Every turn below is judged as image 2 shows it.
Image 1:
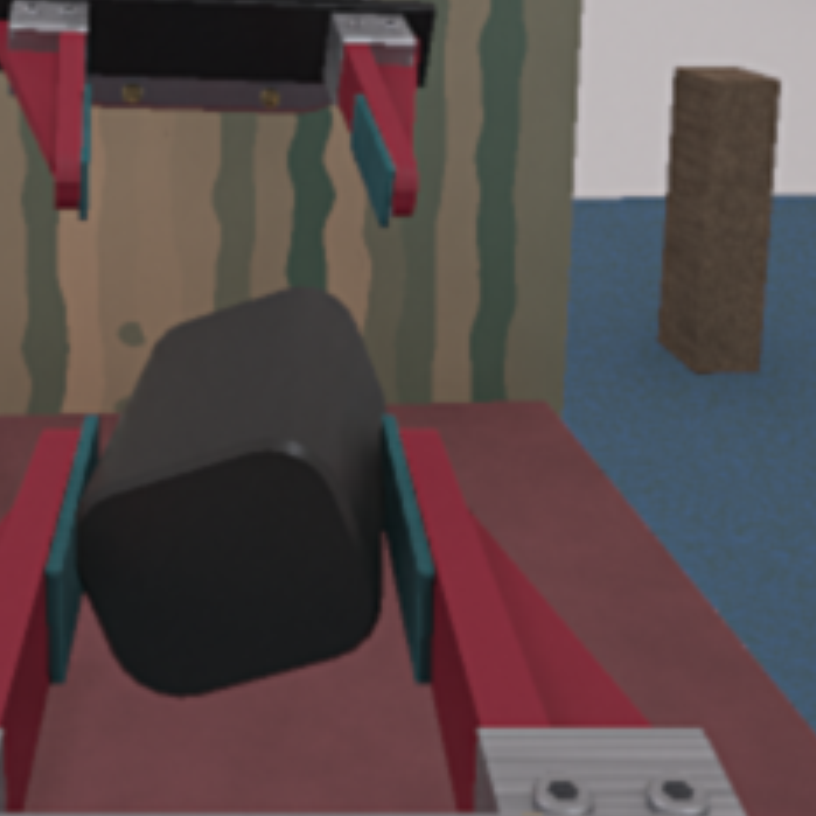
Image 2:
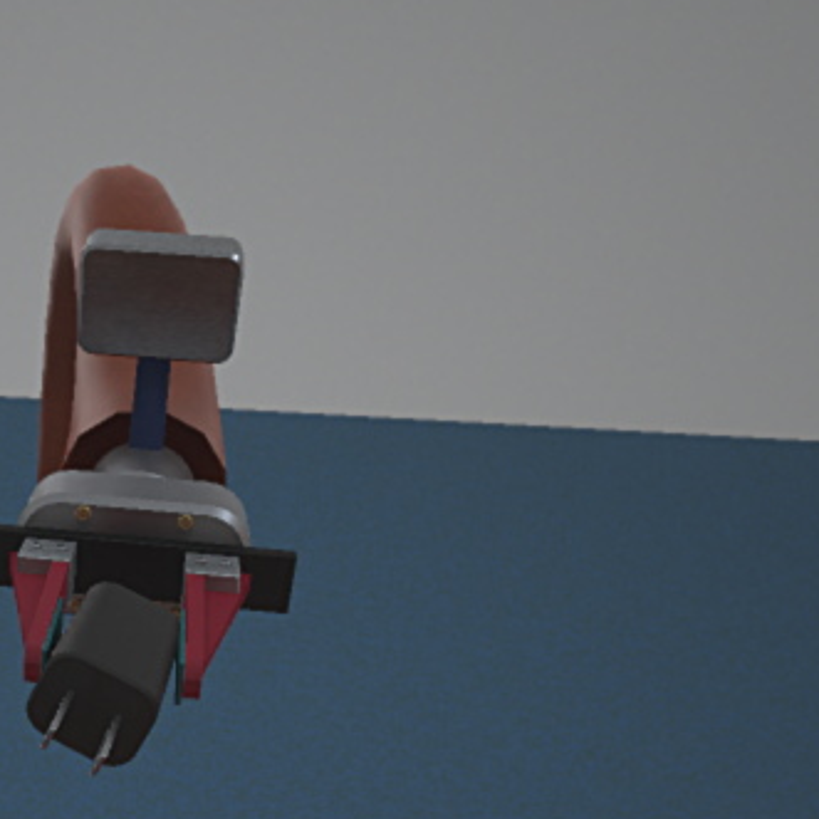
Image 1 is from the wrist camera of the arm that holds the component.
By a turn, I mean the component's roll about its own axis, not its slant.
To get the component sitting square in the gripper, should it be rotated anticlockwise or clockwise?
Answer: anticlockwise

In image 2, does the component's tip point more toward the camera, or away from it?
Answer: toward

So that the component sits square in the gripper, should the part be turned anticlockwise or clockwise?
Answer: anticlockwise
